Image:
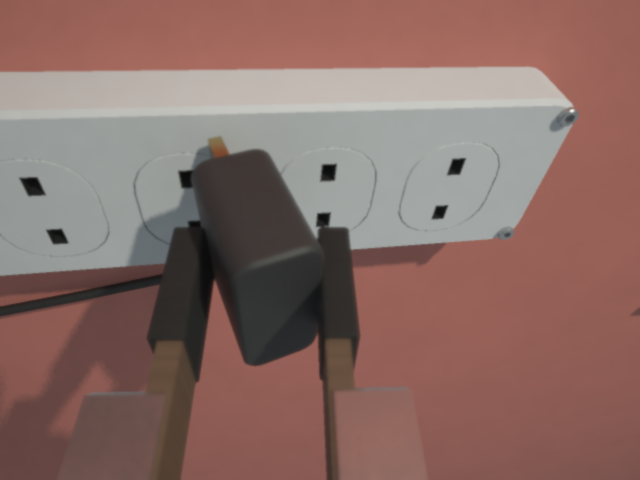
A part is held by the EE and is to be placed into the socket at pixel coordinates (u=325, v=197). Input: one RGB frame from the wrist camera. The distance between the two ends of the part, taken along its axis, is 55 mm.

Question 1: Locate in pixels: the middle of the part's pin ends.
(219, 173)
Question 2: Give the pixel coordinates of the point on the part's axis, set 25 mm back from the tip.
(244, 230)
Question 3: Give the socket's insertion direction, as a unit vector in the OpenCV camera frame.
[-0.16, -0.74, 0.66]
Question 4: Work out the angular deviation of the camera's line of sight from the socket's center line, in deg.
44°
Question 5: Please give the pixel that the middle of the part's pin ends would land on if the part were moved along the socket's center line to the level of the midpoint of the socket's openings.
(219, 168)
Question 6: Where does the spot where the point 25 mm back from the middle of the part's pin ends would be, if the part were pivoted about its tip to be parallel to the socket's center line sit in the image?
(221, 232)
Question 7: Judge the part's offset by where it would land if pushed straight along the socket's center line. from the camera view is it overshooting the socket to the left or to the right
to the left
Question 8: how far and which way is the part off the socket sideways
33.2 mm left
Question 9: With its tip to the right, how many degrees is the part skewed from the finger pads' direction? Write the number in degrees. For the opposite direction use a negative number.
-22
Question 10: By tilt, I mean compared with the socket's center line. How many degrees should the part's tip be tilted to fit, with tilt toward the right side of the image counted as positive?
14°
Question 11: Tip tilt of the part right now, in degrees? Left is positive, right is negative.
+14°
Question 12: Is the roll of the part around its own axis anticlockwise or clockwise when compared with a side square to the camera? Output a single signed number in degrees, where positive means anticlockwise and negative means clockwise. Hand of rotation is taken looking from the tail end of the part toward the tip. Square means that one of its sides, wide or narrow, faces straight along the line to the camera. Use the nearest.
-11
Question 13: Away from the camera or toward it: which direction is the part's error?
Toward the camera.
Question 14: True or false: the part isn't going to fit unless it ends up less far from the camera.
False
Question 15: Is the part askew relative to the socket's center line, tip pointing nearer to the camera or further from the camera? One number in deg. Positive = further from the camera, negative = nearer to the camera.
-3
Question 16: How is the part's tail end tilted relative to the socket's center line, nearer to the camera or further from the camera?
Further
